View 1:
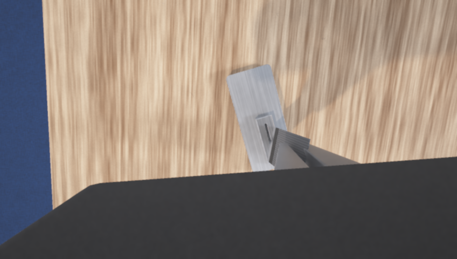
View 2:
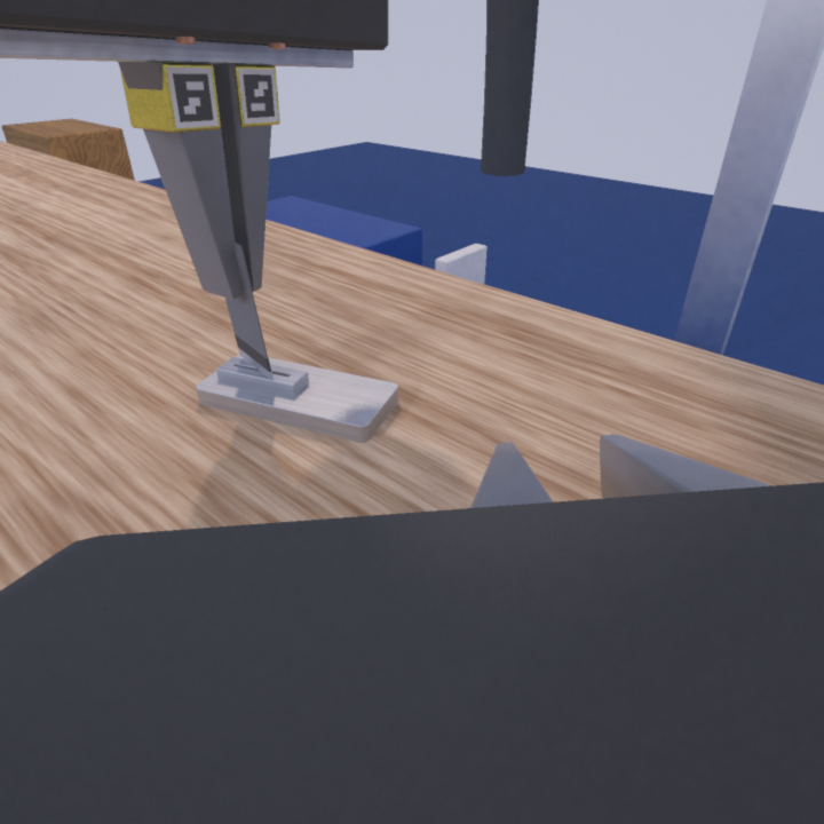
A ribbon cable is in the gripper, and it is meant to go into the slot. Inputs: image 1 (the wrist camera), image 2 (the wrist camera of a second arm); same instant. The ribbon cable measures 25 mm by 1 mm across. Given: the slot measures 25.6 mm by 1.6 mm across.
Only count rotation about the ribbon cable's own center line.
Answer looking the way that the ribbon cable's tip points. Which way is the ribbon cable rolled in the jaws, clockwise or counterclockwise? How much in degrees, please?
Clockwise, 15.4 deg
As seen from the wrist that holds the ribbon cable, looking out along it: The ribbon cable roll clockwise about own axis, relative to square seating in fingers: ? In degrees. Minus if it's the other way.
+15.4
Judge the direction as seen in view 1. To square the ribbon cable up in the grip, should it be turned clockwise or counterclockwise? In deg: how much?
Counterclockwise, 15.4 deg
